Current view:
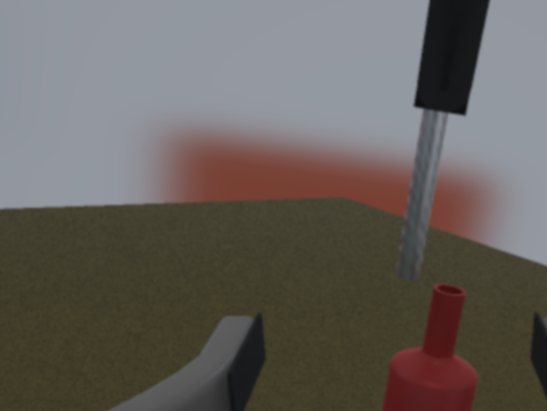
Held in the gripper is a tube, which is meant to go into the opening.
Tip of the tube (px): (406, 275)
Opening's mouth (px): (449, 289)
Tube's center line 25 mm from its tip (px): (416, 221)
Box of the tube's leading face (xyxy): [395, 271, 418, 280]
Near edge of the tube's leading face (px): (405, 279)
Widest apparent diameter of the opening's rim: 26 px
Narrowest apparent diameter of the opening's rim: 8 px
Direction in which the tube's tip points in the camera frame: [-0.16, 0.95, 0.28]
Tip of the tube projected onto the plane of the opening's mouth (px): (404, 287)

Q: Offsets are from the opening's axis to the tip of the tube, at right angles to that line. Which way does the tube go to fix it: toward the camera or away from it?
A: Away from the camera, 10 mm.

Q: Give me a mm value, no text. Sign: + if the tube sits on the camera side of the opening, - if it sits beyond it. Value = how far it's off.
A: 10
